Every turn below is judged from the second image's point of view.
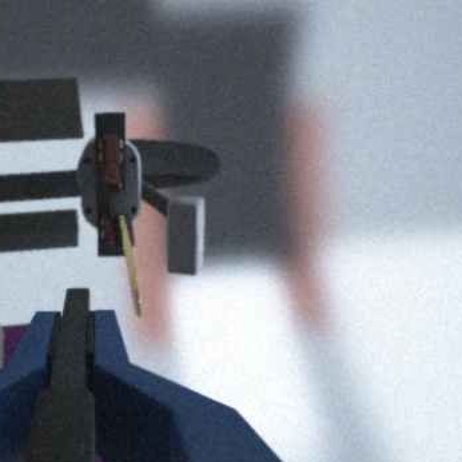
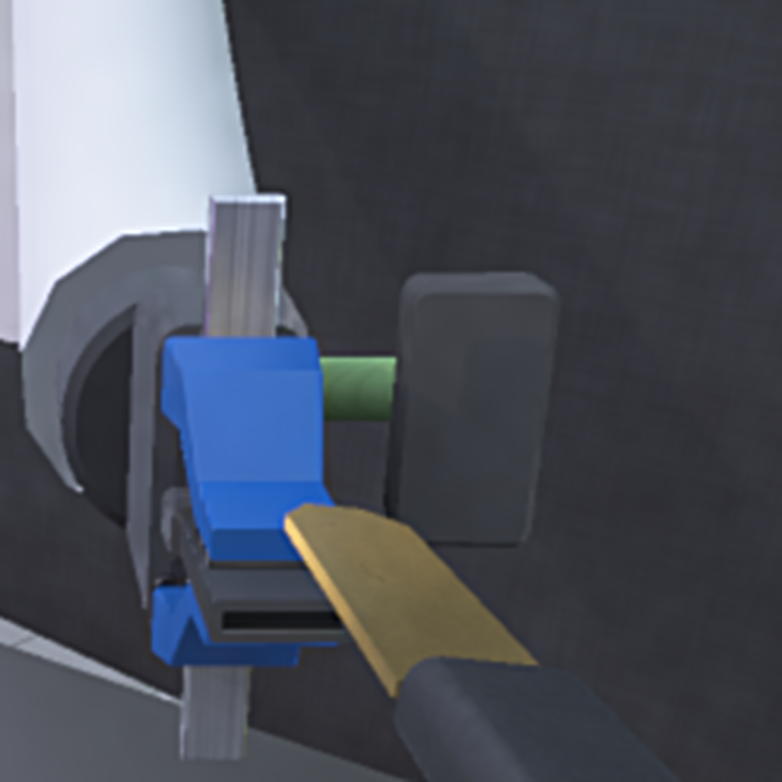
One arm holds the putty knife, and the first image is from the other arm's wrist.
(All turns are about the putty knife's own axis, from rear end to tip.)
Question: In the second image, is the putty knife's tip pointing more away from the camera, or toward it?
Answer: away

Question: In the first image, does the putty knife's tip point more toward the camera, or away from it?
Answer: toward

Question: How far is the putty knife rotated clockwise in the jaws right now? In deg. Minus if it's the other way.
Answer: 6
